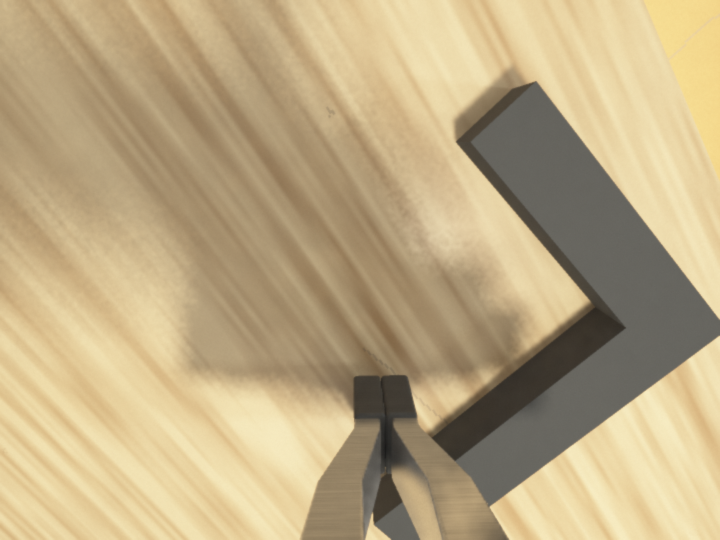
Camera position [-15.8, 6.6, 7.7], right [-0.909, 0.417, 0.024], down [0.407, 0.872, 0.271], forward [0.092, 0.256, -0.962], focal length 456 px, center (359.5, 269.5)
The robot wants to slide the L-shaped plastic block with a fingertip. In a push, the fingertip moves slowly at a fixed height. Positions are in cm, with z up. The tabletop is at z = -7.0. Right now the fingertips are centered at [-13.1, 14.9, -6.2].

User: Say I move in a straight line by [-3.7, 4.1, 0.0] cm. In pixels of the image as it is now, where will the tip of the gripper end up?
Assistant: [520, 454]

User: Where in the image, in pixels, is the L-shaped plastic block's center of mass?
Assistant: [543, 346]

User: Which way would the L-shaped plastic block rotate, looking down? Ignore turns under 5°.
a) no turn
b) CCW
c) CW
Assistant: b
